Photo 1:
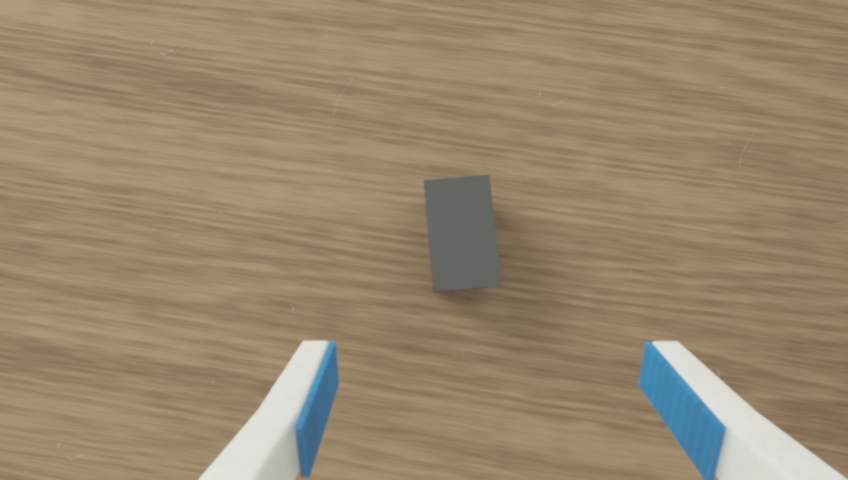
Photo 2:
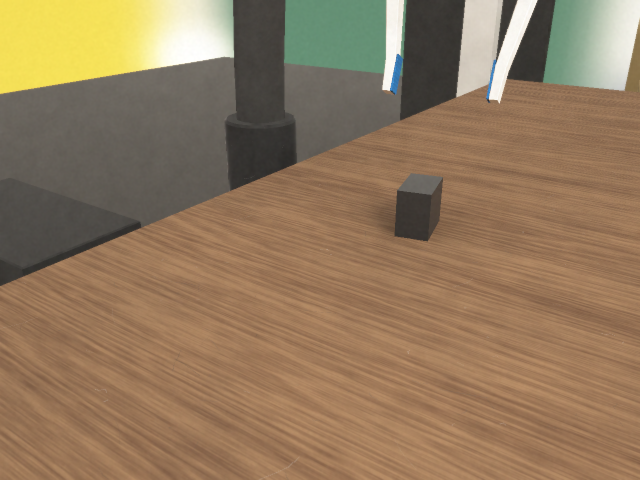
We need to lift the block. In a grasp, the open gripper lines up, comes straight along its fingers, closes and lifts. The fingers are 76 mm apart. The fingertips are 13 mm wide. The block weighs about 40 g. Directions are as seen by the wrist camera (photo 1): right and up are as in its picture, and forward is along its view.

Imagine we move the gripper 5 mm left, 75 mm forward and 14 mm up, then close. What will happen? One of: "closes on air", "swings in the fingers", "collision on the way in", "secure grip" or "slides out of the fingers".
secure grip
